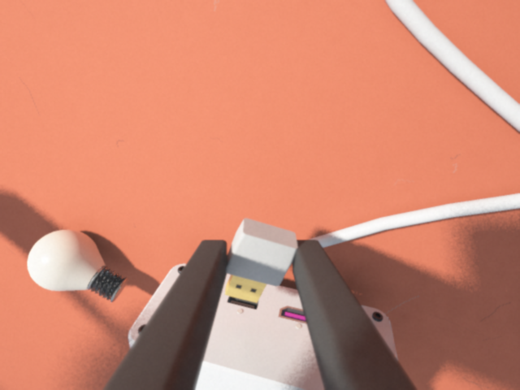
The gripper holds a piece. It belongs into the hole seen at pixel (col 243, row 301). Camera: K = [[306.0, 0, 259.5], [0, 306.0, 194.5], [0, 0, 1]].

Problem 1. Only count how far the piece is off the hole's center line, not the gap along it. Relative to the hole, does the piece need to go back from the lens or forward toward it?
Back from the lens, 8 mm.
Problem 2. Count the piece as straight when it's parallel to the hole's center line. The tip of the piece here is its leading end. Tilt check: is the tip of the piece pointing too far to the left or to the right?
left
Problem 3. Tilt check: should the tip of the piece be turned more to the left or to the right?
right
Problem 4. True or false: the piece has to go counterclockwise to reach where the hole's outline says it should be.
False.
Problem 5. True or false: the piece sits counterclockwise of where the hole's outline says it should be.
True.
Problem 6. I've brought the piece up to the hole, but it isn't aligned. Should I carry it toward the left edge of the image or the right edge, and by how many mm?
The right edge, 1 mm
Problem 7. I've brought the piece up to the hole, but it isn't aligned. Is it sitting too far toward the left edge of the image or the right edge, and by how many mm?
The left edge, 1 mm
